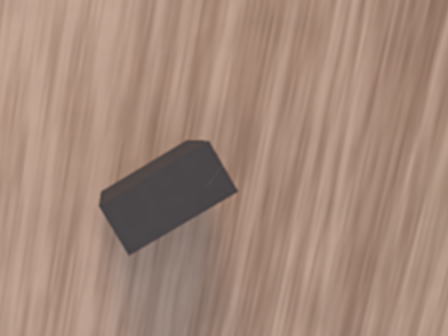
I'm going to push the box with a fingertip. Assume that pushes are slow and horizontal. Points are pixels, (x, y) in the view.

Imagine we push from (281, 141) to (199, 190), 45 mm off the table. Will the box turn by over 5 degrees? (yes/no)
yes
